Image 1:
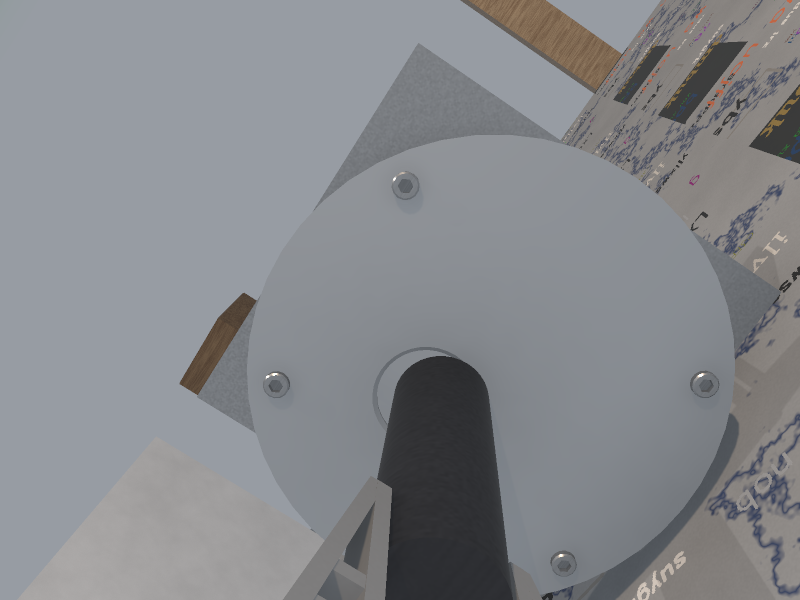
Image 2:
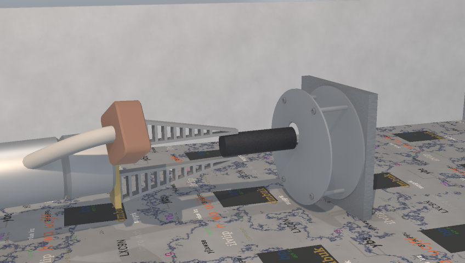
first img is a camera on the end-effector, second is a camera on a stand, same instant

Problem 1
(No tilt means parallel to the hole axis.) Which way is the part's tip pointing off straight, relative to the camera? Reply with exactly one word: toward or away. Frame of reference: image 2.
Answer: toward
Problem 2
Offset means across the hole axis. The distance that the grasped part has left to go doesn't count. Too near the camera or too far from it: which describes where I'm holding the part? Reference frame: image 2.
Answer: Too near the camera.
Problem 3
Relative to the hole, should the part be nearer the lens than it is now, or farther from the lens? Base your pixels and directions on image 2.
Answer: Farther
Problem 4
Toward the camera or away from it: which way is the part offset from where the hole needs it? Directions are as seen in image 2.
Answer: Toward
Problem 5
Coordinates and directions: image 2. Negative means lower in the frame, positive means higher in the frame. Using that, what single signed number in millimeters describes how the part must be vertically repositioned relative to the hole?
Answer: +4 mm
